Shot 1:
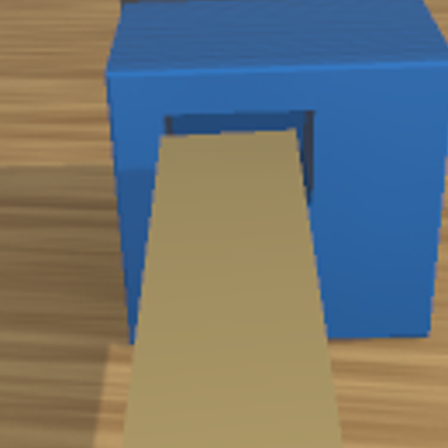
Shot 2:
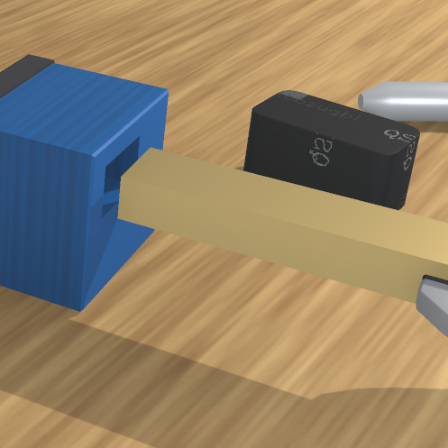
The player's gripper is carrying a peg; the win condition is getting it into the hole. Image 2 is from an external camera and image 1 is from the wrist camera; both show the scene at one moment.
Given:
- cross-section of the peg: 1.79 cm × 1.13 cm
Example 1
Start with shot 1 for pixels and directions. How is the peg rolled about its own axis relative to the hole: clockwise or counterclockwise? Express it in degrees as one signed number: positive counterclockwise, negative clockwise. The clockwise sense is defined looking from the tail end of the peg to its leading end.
1
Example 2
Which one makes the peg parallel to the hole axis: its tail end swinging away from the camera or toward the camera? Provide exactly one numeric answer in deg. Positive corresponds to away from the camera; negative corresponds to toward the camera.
0
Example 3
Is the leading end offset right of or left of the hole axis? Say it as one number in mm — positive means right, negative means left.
-1
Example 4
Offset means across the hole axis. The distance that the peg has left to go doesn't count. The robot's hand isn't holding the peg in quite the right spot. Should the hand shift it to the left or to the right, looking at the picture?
It should shift it to the right.
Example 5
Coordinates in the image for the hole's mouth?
(239, 161)
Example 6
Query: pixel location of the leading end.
(229, 173)
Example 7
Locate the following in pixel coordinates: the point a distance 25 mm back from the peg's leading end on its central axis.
(231, 259)
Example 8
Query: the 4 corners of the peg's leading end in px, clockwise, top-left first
(160, 136), (295, 129), (296, 208), (167, 214)
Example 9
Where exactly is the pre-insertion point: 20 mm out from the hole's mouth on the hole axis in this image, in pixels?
(241, 224)
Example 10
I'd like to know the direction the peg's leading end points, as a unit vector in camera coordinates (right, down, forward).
[0.01, -0.59, 0.81]
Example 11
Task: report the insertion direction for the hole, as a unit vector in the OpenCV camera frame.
[0.01, -0.59, 0.81]
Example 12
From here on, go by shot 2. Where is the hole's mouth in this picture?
(121, 176)
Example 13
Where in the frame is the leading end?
(134, 182)
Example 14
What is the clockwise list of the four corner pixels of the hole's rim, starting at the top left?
(105, 166), (139, 135), (135, 184), (101, 217)
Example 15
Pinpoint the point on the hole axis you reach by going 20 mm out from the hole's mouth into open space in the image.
(198, 196)
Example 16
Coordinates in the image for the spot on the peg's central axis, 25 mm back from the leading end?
(233, 208)
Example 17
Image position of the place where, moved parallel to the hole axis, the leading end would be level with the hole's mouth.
(118, 178)
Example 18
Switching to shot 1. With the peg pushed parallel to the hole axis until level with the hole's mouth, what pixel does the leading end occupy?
(229, 161)
